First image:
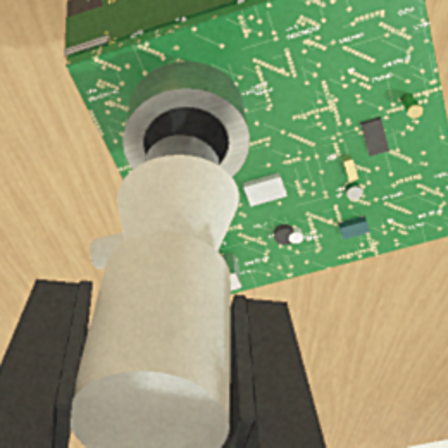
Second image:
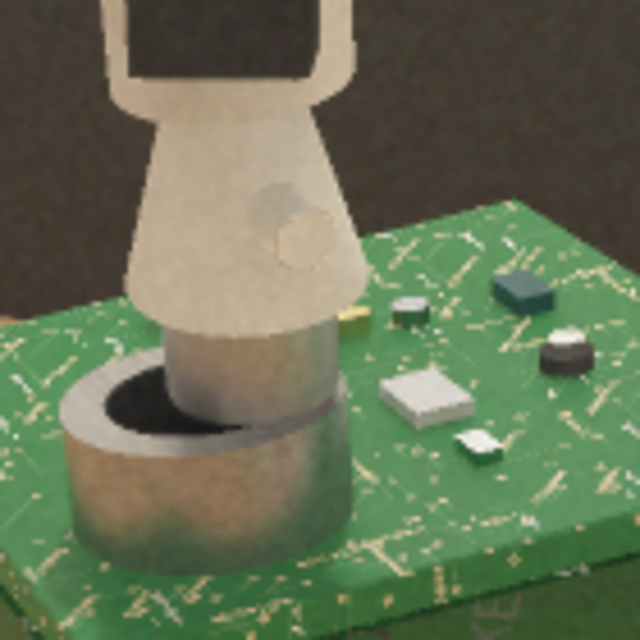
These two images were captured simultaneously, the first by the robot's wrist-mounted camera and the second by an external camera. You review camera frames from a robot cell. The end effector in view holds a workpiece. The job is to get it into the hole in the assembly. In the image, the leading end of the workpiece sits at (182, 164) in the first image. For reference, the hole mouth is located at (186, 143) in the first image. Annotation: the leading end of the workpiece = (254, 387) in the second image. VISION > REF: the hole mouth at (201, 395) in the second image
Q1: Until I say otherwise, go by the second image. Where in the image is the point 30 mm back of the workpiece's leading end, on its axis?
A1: (233, 103)
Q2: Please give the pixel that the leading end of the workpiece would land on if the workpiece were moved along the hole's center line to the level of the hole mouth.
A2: (254, 393)
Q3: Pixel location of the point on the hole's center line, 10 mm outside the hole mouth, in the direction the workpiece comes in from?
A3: (192, 302)
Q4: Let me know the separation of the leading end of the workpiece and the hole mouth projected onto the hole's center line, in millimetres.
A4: 1 mm
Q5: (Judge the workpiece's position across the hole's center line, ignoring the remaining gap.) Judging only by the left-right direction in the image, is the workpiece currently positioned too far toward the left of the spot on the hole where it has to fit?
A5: No
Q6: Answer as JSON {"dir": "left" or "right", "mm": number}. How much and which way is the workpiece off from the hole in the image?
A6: {"dir": "right", "mm": 5}
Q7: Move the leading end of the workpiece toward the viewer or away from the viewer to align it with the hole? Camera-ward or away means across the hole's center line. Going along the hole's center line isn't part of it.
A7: Away
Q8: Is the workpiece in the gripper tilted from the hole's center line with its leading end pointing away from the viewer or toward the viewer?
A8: Away
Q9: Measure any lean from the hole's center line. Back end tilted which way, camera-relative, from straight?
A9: Toward the camera.
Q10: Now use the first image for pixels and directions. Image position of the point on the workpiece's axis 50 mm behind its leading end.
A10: (155, 369)
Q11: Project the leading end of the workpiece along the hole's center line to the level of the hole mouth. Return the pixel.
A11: (182, 162)
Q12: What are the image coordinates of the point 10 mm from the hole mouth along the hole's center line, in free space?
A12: (186, 171)
